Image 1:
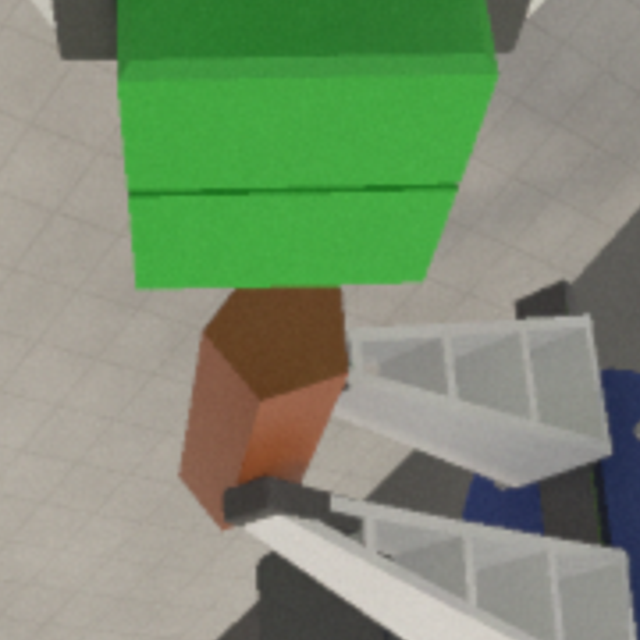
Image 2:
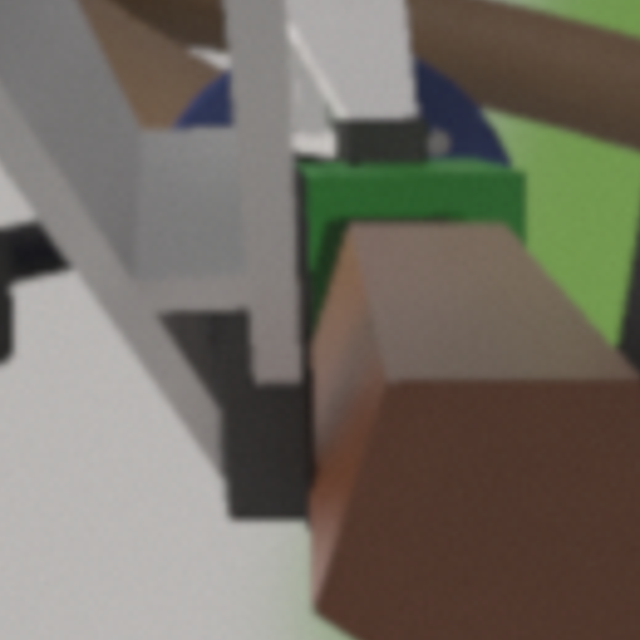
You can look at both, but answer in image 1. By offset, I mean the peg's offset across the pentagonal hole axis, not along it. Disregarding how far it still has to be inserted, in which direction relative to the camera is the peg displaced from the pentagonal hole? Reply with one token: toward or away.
toward
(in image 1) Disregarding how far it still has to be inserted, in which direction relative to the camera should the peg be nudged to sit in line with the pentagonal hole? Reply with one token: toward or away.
away
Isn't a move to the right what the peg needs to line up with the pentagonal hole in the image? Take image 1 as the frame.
No
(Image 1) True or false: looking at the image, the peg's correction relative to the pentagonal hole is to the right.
False
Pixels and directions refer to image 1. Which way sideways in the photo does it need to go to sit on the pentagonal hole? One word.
left
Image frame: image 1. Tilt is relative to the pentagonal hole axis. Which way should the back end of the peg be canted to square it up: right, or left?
It should be canted right.
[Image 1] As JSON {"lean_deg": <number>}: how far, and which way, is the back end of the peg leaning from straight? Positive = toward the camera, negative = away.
{"lean_deg": 3}
